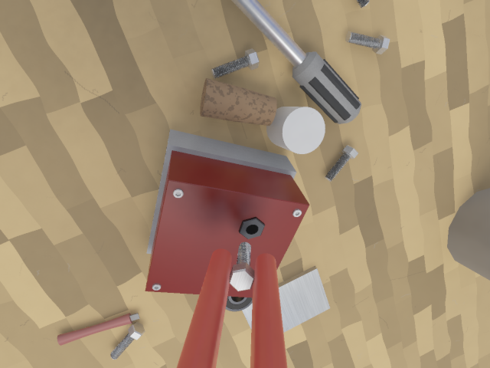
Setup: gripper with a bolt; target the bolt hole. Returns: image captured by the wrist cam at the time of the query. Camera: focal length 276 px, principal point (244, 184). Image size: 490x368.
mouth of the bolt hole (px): (252, 229)
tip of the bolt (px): (244, 247)
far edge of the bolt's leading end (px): (246, 252)
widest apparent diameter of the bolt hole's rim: 13 px
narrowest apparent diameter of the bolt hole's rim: 10 px
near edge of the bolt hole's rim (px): (251, 224)
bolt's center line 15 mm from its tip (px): (243, 264)
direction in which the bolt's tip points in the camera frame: [0.05, -0.27, 0.96]
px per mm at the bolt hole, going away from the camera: 1.5
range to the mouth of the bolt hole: 14.3 cm
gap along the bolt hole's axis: 9.3 mm
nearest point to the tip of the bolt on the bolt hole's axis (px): (255, 242)
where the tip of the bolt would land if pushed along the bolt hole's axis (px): (241, 234)

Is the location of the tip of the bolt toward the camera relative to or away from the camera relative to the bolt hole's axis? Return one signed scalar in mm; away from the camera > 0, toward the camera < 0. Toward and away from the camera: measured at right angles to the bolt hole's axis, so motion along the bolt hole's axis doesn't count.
1.2

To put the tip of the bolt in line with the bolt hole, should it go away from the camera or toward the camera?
toward

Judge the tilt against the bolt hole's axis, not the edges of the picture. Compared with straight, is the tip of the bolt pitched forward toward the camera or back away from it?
The tip is pitched back away from the camera.

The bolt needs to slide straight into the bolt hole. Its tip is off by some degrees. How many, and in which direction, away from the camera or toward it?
18 degrees, away from the camera.

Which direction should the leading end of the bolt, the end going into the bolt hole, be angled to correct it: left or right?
left
